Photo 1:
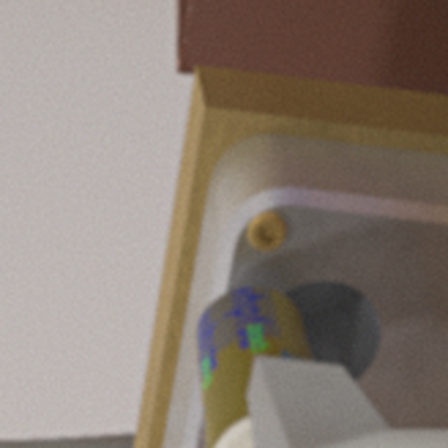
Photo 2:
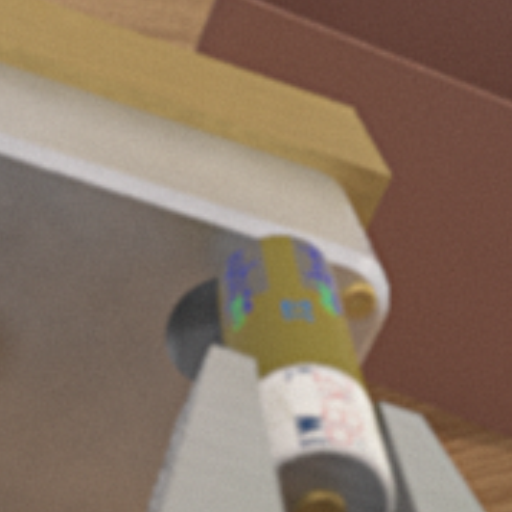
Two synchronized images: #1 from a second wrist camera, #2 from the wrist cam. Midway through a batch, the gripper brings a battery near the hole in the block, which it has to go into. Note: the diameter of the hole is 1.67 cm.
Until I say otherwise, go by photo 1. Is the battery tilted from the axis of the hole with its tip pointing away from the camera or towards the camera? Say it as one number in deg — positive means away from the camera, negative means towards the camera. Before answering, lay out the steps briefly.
Tip at (249, 335)
10 mm back along its center line: (255, 369)
If it were straight, that would be at (255, 365)
The difference has a component of 3.8 px away from the camera
At about 7.31 px/mm, that's 3.8 / 7.31 = 0.5 mm
Its tail end leans asin(0.5 / 10) = 3° that way, so its tip points towards the camera
So: -3
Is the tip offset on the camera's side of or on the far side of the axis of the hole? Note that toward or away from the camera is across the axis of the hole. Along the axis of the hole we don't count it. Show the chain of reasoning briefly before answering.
Photo 1: tip at (249, 335), hole at (318, 339)
Photo 2: tip at (275, 286), hole at (227, 333)
Let g be the gap along the axis, d the offset away from photo 1's camera, and s the offset to the right in photo 1
s ≈ -8.7 mm
In photo 1 it looks -3.5 mm out along the axis: 0.39 g + 0.92 d + 0.06 s = -3.5
In photo 2 it looks -4.2 mm out along the axis: 0.46 g - 0.15 d + 0.87 s = -4.2
Solving: g = 5.5 mm, d = -5.6 mm
So: camera's side
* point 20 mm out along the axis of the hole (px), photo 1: (338, 400)
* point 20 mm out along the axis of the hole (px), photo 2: (245, 409)
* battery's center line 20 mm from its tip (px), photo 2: (290, 361)
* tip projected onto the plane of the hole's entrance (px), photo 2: (269, 268)
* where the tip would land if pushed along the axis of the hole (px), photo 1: (245, 320)
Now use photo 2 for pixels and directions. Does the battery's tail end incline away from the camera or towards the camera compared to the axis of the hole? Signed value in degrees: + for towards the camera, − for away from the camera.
1
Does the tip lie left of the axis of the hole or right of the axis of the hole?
right
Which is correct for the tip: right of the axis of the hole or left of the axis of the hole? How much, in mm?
7.4 mm right
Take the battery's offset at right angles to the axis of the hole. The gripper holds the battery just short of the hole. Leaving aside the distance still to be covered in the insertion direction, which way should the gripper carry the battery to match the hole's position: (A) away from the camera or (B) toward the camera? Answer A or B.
A
